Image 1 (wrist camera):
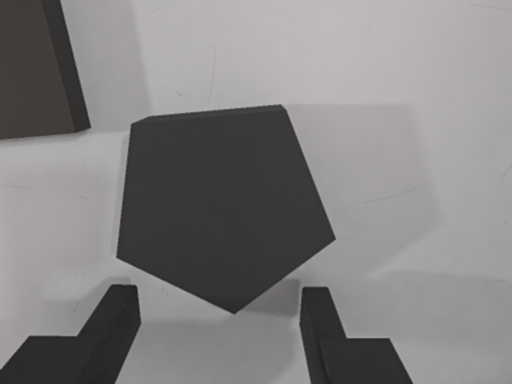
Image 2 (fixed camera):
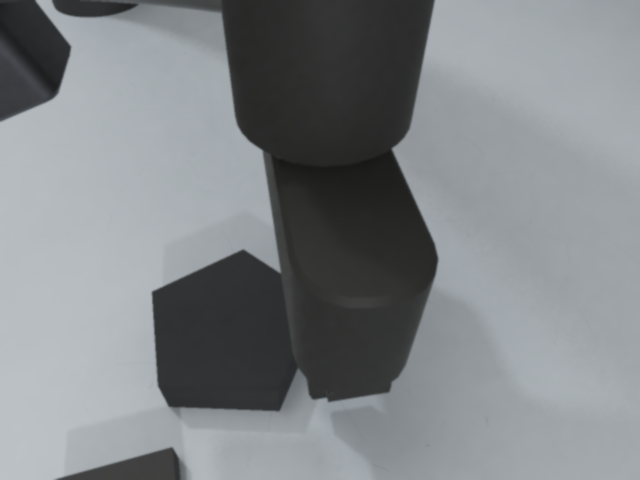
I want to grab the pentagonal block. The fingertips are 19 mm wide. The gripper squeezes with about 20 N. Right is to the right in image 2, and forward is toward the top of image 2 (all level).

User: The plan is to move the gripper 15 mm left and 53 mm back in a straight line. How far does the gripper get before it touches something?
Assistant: About 12 mm
